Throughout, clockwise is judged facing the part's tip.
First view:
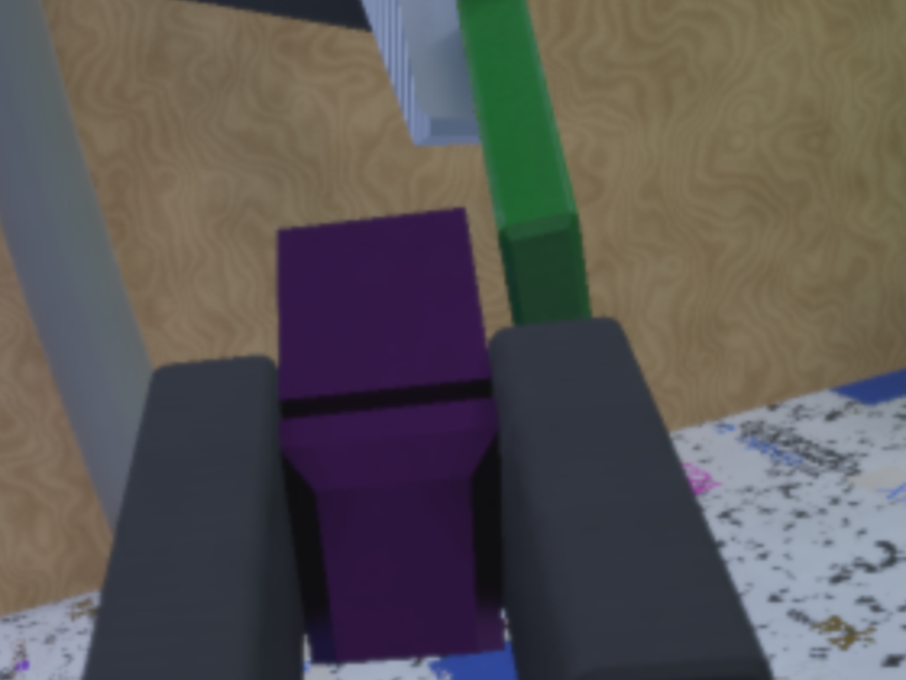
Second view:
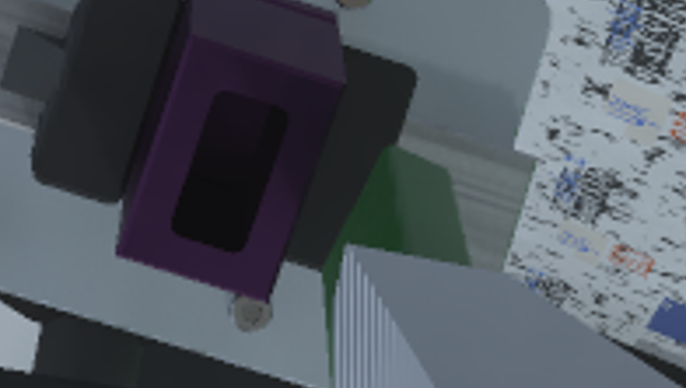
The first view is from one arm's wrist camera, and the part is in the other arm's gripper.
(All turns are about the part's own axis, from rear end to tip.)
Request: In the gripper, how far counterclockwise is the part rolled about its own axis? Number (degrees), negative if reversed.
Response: 14
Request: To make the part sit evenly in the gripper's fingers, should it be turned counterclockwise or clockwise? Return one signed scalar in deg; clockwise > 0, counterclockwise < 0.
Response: 14
